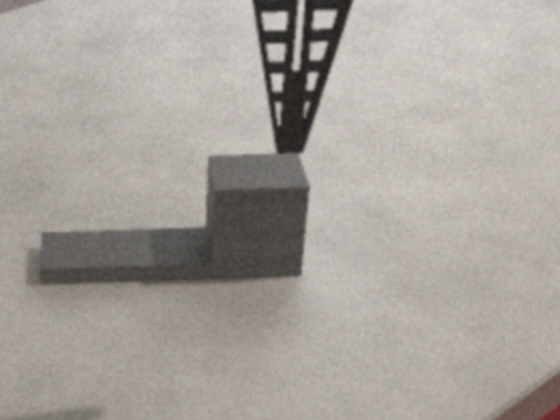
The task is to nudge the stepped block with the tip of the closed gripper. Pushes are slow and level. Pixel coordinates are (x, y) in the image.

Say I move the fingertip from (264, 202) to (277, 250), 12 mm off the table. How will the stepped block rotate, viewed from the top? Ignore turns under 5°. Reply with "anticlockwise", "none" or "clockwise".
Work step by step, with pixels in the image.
In the image, it goes mostly down.
The center of mass is at (220, 226). Projected to the push's height, it's at (219, 242).
The push's line passes right of the center of mass.
Pushing down, right of the center of mass, turns it clockwise.
Answer: clockwise
